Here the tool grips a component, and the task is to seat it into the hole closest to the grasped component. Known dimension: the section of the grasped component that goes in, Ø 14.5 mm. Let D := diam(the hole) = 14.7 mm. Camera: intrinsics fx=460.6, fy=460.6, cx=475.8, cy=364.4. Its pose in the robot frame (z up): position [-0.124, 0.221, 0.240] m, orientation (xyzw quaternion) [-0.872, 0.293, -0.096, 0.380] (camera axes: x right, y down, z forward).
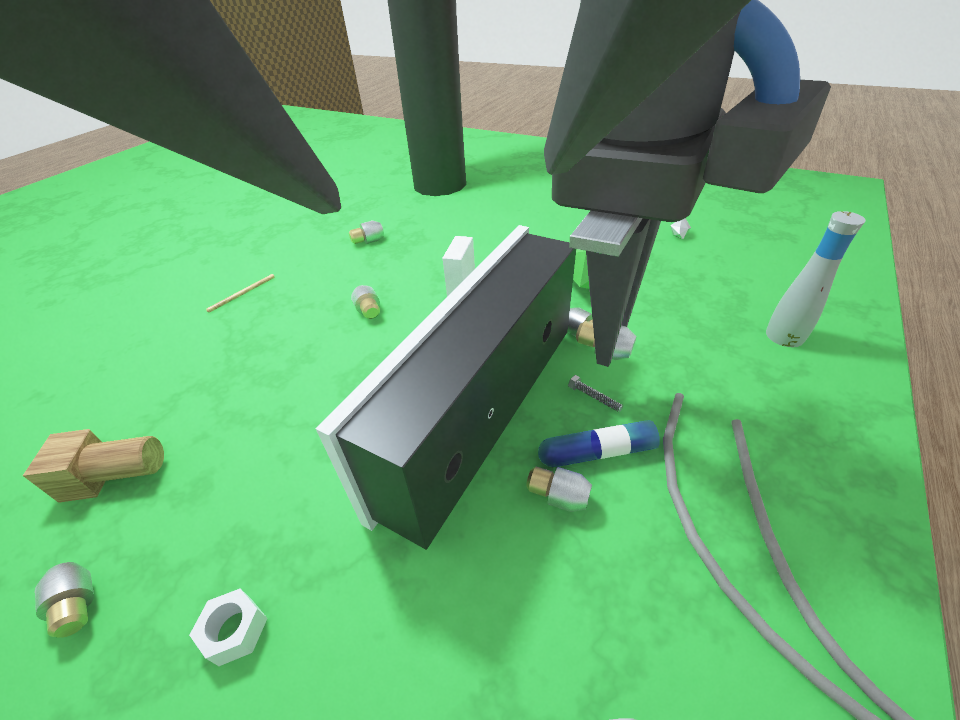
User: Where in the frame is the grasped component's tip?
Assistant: [578, 330]

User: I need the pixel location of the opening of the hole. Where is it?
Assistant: [547, 331]

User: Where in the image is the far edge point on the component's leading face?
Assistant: [580, 331]

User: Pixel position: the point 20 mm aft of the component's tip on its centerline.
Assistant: [609, 340]

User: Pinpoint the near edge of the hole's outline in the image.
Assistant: [544, 330]

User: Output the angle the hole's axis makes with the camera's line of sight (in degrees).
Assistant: 74

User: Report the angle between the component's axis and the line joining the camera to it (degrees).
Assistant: 80

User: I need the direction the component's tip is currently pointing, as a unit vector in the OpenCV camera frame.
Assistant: [-0.88, -0.32, 0.35]

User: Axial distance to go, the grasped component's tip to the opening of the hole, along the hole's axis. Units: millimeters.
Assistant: 21 mm

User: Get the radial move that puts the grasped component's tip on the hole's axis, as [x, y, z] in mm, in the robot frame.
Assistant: [0.7, 0.3, -8.9]

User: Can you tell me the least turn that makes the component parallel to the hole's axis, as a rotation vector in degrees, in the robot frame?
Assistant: [-2, -1, -1]

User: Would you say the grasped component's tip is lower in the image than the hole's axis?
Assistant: No

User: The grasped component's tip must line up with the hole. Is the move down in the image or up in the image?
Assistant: Down

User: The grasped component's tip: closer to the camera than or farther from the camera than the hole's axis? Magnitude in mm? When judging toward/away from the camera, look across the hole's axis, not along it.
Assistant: Unclear from this view: probably between 12 mm closer and 2 mm closer. A closer look or another angle would help.

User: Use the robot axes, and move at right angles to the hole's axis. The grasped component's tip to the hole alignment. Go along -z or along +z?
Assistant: -z
